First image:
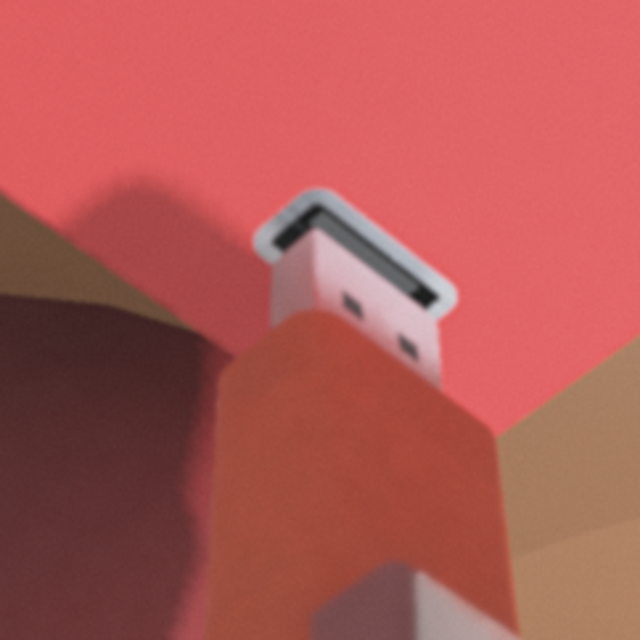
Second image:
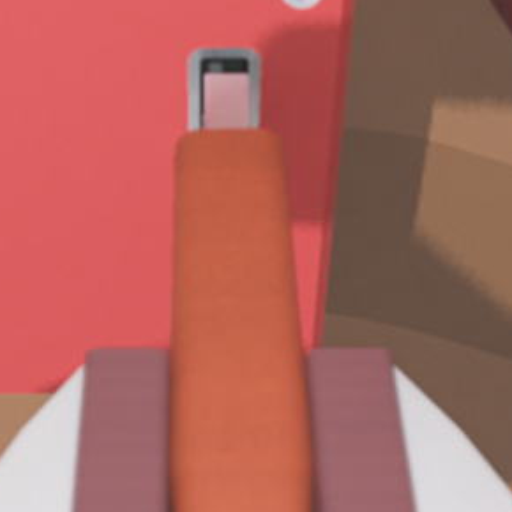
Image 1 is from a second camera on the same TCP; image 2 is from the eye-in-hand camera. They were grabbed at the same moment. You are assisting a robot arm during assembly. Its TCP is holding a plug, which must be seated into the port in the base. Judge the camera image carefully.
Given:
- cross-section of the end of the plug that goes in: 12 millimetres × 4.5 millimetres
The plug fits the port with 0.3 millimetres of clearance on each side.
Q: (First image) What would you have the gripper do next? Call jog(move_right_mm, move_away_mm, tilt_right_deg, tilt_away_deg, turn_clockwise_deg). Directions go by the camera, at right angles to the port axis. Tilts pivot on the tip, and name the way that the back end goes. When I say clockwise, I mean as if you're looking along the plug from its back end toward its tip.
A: jog(0.1, -0.1, 0, 0, 0)

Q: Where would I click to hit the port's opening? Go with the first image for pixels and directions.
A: (356, 269)

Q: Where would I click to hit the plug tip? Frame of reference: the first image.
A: (355, 291)

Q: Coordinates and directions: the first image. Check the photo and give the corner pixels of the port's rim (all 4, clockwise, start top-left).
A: (267, 241), (317, 199), (443, 296), (393, 335)

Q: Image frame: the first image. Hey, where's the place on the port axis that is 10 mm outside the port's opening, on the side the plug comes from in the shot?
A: (360, 363)

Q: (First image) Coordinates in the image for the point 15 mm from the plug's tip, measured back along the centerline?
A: (360, 441)

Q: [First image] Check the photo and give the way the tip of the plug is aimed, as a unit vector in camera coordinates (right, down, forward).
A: [0.01, -0.63, 0.78]

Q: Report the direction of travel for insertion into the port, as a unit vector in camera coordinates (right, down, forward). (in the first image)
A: [0.00, -0.63, 0.78]

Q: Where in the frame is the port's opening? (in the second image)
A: (223, 105)

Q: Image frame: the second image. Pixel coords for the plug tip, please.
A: (225, 118)

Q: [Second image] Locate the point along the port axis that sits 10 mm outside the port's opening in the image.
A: (225, 167)

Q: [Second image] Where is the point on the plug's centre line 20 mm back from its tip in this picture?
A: (230, 256)

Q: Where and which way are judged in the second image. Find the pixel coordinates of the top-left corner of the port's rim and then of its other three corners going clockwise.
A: (199, 56), (249, 56), (246, 150), (199, 150)

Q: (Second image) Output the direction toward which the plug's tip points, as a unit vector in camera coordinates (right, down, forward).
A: [0.01, -0.63, 0.78]

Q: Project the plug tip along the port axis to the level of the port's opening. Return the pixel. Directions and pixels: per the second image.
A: (225, 105)

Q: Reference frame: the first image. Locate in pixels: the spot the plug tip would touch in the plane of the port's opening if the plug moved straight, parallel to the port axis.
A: (354, 270)
